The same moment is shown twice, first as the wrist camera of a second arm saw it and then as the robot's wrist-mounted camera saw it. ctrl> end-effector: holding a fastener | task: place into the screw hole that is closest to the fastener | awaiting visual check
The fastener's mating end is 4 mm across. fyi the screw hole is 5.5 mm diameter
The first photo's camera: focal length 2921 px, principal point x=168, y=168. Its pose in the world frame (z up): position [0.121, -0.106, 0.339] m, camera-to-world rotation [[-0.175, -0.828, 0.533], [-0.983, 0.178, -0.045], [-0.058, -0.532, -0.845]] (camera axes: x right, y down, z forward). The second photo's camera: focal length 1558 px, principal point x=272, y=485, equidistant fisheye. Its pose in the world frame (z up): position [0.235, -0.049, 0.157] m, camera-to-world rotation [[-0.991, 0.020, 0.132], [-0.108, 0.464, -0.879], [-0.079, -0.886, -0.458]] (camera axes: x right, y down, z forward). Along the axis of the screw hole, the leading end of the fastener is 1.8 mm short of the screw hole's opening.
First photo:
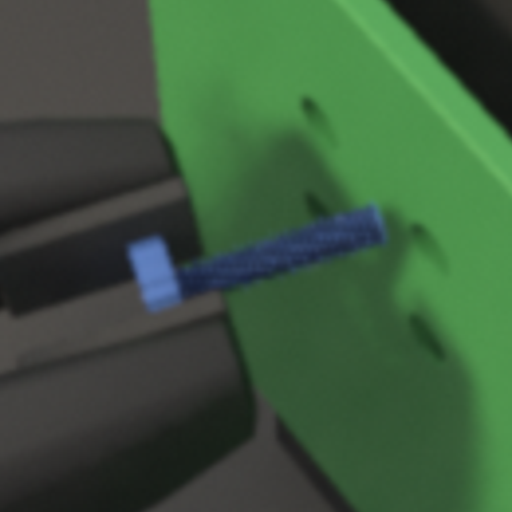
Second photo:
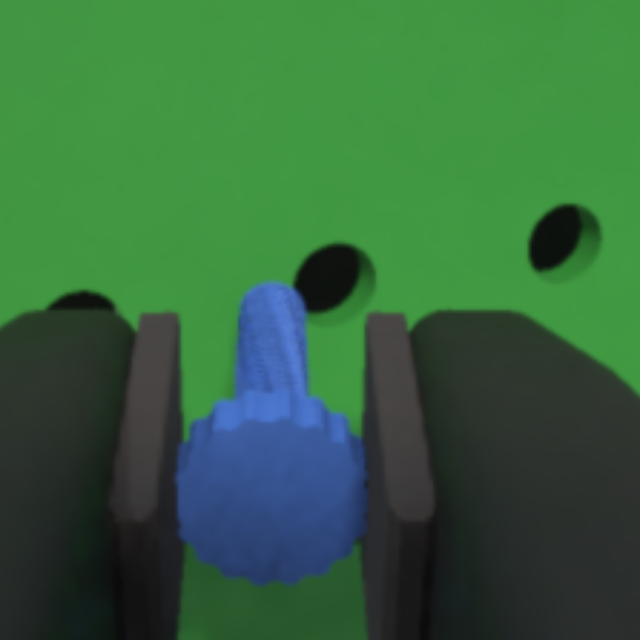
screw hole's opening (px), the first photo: x=430, y=249
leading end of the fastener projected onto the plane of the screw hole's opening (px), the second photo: x=262, y=301
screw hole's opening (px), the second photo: x=334, y=285

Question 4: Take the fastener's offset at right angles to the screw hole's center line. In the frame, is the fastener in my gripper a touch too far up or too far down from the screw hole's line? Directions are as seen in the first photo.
up

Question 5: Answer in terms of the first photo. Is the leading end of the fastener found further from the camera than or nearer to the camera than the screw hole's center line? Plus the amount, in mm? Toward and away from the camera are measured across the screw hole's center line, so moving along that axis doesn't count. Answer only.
2.1 mm further

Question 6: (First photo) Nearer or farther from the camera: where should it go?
nearer
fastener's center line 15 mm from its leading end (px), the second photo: x=271, y=439

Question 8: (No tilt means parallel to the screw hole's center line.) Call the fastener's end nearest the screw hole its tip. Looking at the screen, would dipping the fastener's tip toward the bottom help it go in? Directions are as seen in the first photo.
No

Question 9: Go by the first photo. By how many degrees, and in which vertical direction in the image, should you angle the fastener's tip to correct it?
15° up
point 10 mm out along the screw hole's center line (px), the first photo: x=335, y=310
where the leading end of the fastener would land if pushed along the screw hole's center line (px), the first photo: x=397, y=212

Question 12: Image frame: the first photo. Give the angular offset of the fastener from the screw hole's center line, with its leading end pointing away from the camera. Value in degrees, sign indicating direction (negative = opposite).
-13

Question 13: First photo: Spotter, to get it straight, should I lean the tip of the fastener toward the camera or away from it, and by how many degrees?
Away from the camera, 13°
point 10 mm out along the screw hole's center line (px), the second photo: x=397, y=340
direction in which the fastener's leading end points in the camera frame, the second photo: [0.00, -0.53, 0.85]
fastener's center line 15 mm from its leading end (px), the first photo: x=213, y=277
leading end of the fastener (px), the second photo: x=272, y=311
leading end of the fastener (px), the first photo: x=380, y=223

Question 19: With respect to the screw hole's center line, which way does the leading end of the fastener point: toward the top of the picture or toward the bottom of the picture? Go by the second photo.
up

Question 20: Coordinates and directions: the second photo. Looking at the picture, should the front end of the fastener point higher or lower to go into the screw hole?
lower
